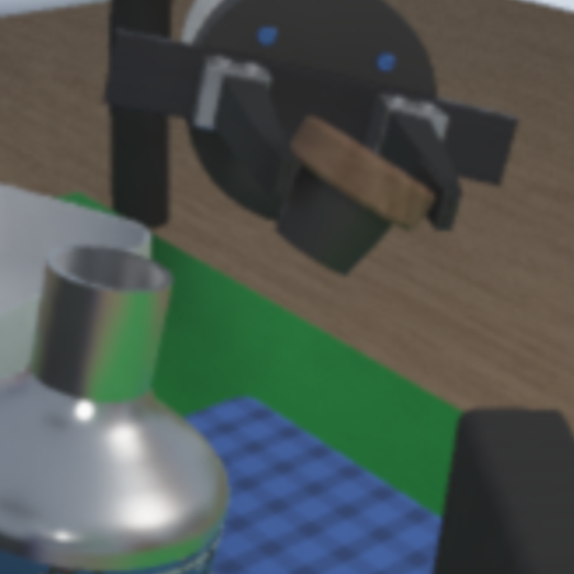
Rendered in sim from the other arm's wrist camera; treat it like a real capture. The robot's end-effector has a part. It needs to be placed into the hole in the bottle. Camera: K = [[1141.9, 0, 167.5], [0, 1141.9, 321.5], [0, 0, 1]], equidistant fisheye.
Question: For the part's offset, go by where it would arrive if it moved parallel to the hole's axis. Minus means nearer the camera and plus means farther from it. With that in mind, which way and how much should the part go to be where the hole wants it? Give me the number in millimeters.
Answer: -8.4 mm

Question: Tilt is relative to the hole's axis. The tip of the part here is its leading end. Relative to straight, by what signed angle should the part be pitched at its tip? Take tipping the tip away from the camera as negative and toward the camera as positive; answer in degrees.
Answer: -7°

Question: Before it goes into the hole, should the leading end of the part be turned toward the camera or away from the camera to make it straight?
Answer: away

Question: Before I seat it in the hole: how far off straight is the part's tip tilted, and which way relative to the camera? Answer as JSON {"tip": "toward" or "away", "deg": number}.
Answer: {"tip": "toward", "deg": 7}

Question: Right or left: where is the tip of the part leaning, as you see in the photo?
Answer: left

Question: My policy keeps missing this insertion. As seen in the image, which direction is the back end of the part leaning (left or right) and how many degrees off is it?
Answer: Right, 19 degrees

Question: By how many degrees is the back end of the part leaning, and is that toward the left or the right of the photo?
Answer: 19°, toward the right.

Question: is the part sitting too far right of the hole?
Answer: yes

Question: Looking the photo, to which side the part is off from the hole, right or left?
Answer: Right
